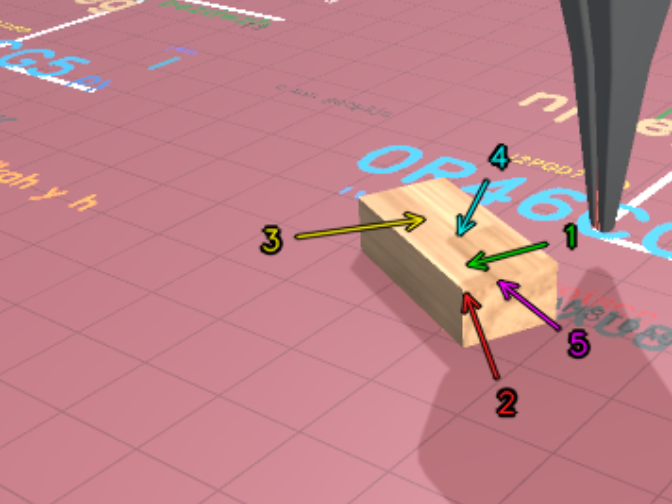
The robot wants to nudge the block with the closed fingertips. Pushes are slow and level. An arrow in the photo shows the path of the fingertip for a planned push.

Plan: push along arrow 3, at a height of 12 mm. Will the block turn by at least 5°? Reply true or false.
true
